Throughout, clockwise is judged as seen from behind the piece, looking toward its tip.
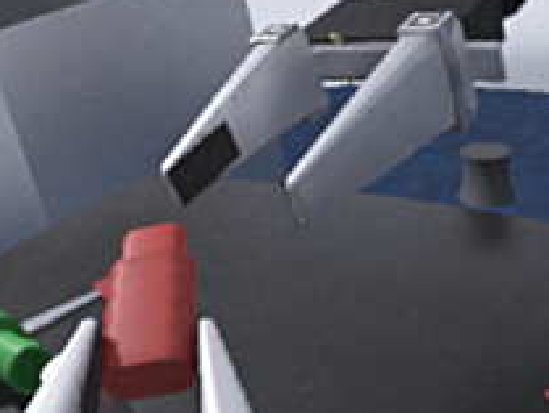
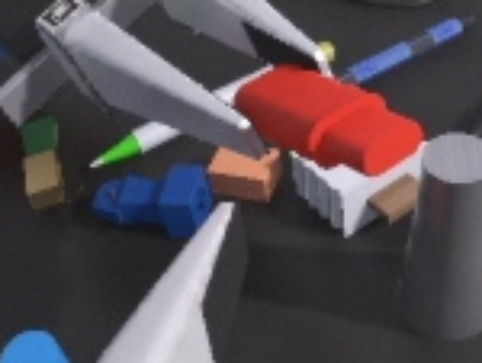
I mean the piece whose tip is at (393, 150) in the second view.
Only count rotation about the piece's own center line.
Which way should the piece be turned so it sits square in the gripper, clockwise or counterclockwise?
Clockwise
